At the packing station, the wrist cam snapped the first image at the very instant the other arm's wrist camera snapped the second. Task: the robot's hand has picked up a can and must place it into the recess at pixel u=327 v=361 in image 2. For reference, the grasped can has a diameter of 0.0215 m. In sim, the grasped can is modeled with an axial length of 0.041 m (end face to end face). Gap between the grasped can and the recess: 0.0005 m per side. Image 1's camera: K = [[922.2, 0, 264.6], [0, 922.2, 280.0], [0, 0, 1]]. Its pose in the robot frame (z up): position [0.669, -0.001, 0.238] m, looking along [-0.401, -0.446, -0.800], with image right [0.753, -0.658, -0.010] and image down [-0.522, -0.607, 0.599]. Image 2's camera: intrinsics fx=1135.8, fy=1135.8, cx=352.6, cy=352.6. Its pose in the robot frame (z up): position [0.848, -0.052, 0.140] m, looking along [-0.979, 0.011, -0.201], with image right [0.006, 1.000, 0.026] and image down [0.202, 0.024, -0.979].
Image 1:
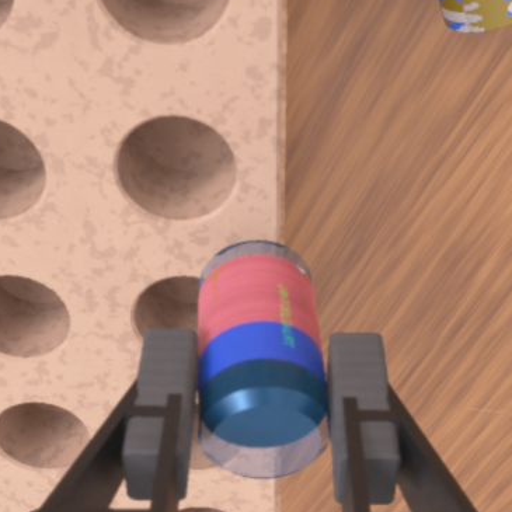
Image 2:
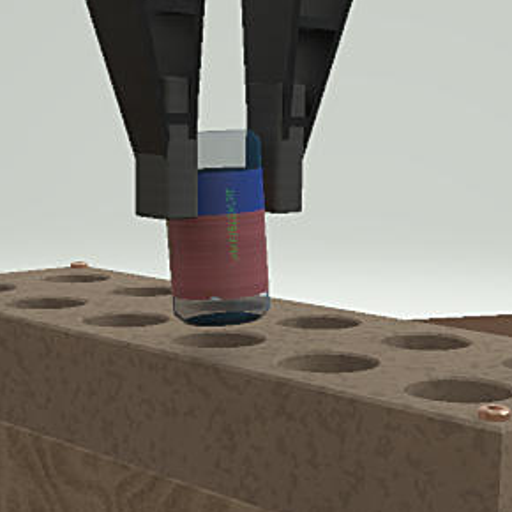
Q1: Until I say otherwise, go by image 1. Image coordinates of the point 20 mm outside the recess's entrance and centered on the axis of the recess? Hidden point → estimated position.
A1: (166, 231)
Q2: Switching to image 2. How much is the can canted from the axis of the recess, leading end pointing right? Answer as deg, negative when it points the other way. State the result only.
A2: 4
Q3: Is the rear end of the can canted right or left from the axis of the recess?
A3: Left
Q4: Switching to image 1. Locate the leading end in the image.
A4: (255, 278)
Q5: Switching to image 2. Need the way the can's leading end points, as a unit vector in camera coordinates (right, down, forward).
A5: [0.05, 0.98, 0.22]
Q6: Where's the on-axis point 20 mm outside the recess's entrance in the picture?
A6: (328, 273)
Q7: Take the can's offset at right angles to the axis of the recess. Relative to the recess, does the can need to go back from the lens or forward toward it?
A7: Forward toward the lens, 2.2 mm.
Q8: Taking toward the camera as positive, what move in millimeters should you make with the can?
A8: 2.2 mm
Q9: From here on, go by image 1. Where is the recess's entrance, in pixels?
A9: (176, 172)
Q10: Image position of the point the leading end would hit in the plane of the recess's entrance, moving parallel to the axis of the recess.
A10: (256, 252)
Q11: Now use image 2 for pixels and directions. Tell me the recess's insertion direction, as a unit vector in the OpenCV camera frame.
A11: [-0.03, 0.98, 0.20]
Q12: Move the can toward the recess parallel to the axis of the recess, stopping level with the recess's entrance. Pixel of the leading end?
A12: (222, 358)
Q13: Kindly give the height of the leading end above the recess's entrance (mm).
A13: 8.9 mm
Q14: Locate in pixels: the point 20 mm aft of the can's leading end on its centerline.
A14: (216, 229)
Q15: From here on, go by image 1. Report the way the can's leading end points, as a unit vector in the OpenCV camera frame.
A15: [-0.05, -0.63, 0.77]
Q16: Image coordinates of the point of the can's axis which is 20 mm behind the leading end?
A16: (259, 350)
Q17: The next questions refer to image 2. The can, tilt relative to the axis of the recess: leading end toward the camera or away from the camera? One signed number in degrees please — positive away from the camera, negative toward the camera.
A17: 1
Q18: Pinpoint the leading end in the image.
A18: (222, 319)
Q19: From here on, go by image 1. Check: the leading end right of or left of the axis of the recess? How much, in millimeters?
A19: Right, 16.8 mm
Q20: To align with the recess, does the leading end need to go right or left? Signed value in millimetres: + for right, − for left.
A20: -16.8
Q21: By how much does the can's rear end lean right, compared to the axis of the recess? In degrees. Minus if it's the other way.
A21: 4
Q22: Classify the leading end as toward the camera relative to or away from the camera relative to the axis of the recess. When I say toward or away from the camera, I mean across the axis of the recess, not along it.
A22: Away
